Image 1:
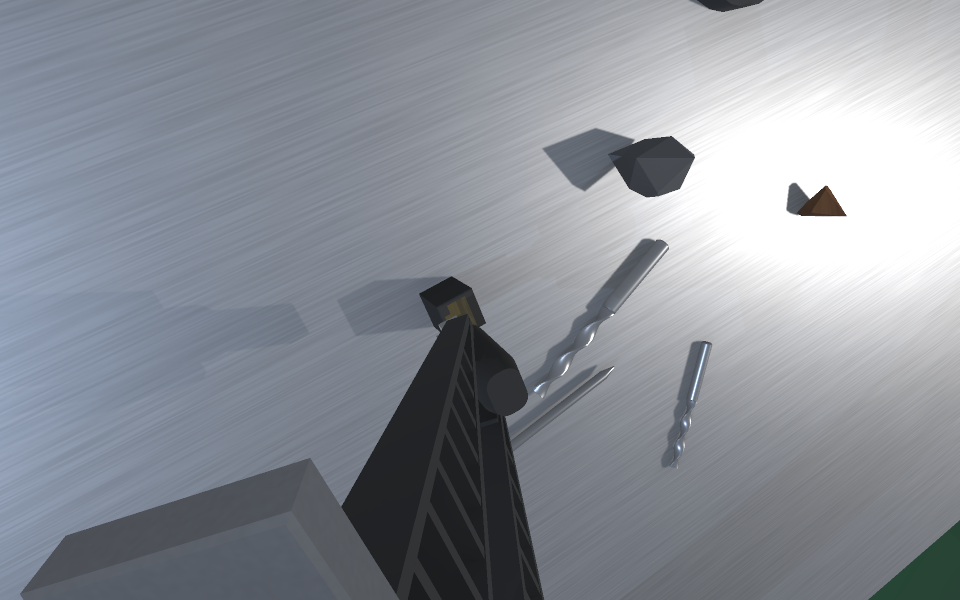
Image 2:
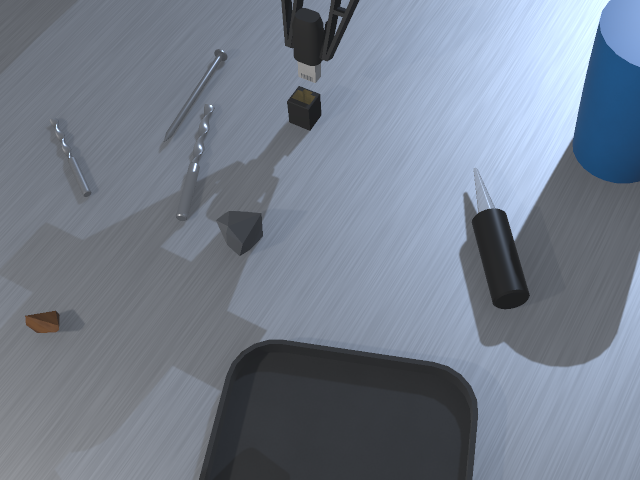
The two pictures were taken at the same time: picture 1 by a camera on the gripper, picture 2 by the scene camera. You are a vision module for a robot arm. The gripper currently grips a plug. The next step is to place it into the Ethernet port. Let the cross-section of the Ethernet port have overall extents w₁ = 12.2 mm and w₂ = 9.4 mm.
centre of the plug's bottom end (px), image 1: [453, 334]
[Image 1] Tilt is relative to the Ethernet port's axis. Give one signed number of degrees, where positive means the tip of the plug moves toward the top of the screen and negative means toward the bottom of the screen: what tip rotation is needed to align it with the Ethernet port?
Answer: -2
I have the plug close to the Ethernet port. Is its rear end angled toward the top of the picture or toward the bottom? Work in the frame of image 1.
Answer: Bottom
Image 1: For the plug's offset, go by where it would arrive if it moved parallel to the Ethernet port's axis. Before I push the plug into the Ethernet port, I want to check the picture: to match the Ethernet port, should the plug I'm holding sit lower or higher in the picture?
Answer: higher
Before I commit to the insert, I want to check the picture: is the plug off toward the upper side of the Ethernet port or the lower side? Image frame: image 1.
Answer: It's off toward the lower side in the picture.
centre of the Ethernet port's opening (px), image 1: [462, 315]
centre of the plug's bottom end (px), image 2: [309, 76]
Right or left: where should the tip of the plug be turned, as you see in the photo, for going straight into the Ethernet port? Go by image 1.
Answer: left
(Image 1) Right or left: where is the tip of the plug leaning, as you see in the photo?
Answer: right
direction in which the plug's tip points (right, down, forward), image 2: [0.02, 0.60, 0.80]
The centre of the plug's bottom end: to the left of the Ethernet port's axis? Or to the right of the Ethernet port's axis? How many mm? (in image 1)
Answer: left, 7 mm
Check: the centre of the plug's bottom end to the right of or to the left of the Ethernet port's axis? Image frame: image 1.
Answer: left
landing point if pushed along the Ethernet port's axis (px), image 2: [310, 88]
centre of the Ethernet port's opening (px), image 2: [303, 97]
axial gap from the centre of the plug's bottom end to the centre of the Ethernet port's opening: 10 mm
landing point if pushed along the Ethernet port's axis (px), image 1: [442, 325]
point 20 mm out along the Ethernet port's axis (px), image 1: [486, 333]
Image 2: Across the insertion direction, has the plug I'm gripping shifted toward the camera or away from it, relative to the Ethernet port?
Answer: It has shifted away from the camera.
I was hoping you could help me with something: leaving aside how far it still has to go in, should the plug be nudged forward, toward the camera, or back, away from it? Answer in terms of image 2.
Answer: forward
